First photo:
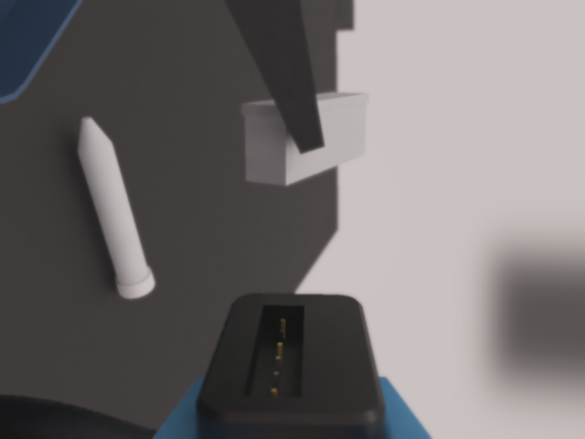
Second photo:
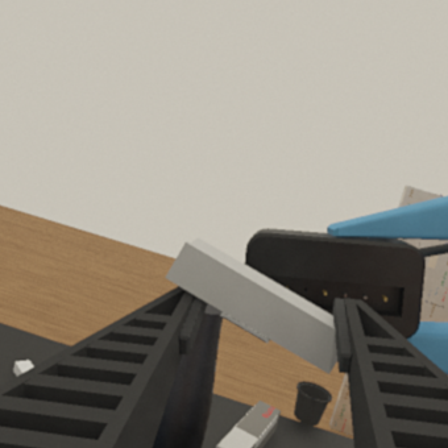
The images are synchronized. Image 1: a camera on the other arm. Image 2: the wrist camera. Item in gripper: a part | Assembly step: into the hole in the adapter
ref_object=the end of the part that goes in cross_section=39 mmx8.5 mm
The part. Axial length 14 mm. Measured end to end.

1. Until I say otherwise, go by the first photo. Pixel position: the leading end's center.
[312, 166]
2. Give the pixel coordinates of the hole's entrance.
[279, 343]
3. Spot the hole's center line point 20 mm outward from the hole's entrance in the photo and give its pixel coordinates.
[279, 239]
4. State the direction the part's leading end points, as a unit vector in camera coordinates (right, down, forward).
[0.00, 0.96, 0.27]
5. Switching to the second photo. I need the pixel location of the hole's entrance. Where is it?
[336, 296]
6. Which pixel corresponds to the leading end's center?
[258, 292]
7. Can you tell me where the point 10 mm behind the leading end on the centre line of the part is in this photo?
[257, 302]
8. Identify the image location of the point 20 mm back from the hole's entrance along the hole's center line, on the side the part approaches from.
[343, 313]
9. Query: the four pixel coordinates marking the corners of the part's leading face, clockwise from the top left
[198, 237], [337, 318], [319, 347], [181, 266]
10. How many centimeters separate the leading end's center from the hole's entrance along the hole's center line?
3.02 cm
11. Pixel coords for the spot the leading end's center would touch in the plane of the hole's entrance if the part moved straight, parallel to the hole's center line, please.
[265, 270]
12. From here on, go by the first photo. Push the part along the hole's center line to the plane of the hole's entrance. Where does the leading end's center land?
[310, 302]
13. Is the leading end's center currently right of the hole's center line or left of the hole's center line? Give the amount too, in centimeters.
right, 0.64 cm
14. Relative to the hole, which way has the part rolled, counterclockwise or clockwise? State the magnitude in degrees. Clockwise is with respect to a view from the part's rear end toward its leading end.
clockwise, 26°
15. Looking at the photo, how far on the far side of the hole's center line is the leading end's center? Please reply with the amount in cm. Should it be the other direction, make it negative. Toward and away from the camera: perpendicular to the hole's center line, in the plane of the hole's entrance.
2.17
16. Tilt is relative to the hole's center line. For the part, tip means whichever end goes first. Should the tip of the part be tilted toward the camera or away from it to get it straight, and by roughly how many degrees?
Toward the camera, 3°
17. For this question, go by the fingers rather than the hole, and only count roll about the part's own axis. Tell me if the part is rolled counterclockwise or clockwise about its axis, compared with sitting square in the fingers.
clockwise
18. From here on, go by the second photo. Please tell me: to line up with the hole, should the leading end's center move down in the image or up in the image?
down
